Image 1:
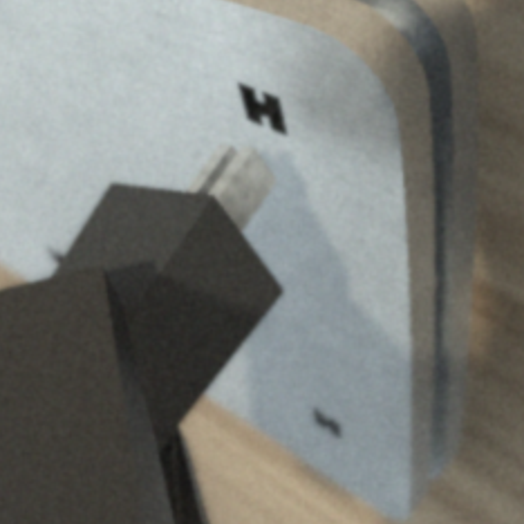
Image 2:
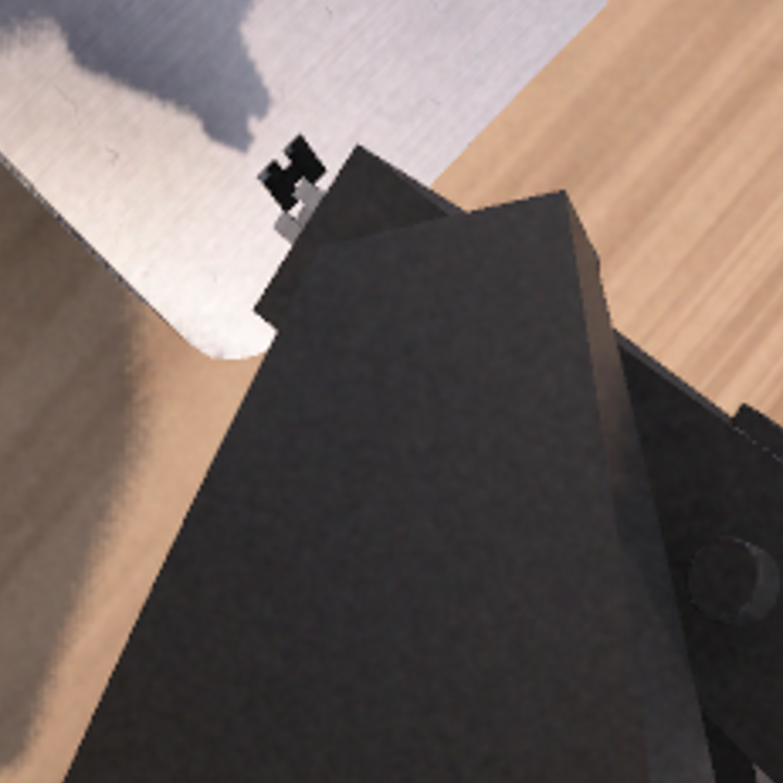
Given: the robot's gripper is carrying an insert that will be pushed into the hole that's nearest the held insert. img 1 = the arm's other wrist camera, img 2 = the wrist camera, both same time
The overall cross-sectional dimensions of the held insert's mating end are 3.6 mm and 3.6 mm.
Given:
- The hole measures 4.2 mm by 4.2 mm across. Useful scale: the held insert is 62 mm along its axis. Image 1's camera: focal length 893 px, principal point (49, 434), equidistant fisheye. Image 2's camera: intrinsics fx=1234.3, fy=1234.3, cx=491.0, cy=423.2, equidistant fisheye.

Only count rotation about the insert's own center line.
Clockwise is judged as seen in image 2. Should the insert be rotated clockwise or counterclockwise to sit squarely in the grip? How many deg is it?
18° clockwise
